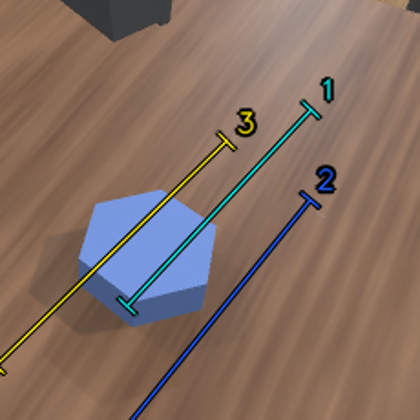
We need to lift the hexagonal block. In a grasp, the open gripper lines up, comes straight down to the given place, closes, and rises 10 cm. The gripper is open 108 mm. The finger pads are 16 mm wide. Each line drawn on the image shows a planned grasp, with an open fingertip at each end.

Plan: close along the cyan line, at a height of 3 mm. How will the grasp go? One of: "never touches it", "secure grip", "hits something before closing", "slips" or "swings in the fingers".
hits something before closing
